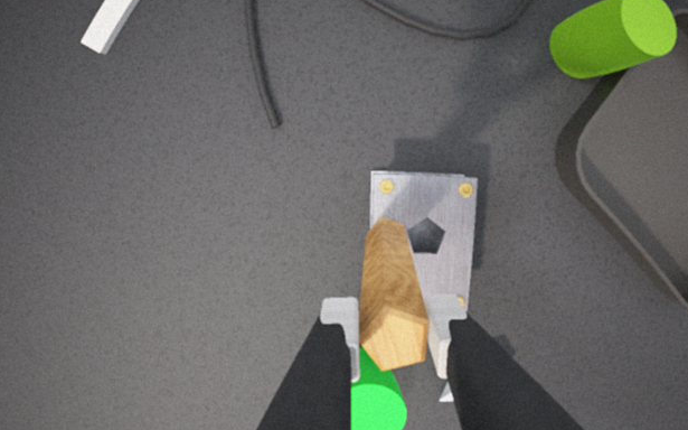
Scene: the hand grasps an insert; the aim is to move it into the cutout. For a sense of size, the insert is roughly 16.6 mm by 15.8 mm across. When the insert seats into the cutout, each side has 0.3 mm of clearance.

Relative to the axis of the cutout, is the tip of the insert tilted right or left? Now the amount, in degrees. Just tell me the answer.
2° right

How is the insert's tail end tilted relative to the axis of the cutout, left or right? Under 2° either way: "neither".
left

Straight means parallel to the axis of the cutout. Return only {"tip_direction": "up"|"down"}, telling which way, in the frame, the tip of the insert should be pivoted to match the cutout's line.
{"tip_direction": "down"}

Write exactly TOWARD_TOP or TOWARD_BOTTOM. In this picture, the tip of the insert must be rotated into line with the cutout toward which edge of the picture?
TOWARD_BOTTOM

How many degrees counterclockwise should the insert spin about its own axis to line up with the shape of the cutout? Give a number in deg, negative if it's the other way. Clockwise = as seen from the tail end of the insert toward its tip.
-17

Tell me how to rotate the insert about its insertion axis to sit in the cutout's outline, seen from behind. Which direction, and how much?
Clockwise, 17 degrees
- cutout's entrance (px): [426, 237]
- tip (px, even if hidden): [386, 234]
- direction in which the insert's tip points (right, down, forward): [-0.01, -0.40, 0.92]
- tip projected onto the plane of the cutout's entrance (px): [386, 234]
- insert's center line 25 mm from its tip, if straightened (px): [390, 246]
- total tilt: 4°
